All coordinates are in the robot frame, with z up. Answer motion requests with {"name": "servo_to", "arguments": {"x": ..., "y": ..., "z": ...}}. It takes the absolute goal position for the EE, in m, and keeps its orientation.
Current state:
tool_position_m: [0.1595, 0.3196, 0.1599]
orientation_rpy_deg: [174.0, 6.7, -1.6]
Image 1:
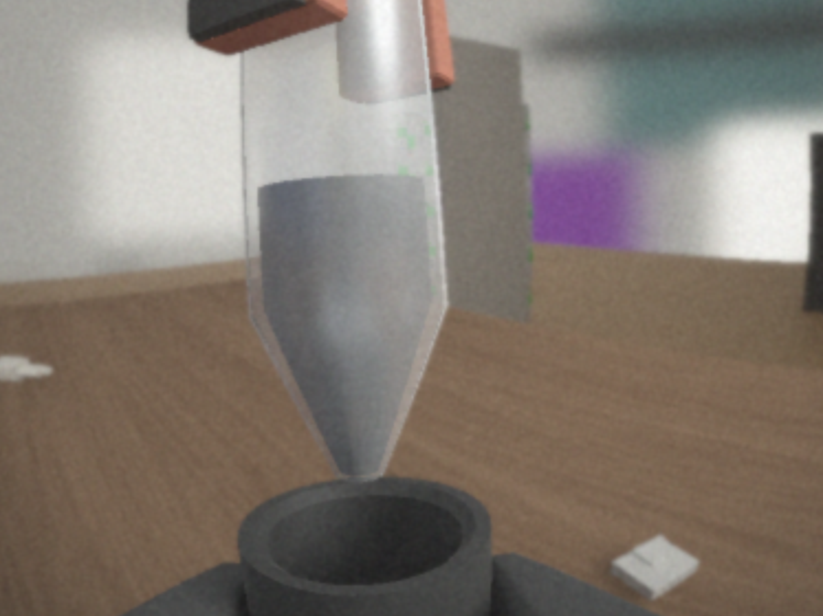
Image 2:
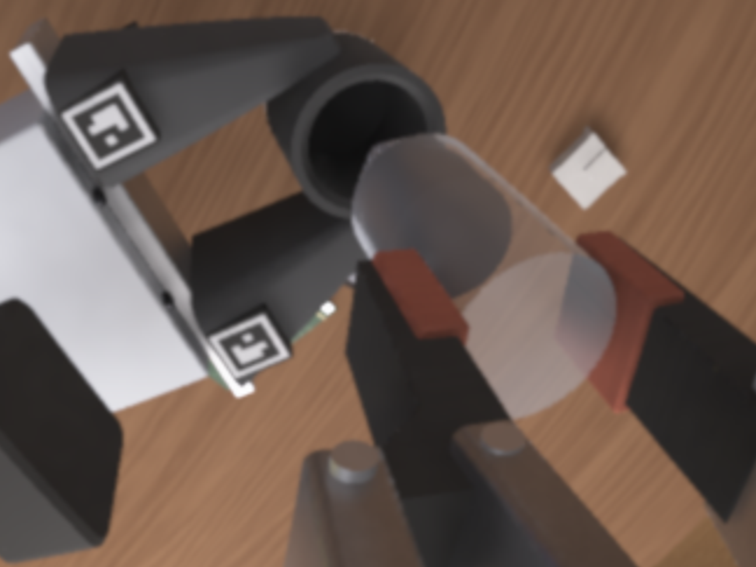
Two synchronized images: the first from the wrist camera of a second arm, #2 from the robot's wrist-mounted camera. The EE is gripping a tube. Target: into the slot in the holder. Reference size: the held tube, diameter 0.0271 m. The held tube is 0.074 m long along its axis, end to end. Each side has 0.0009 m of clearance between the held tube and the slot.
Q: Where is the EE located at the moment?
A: [0.1595, 0.3196, 0.1599]
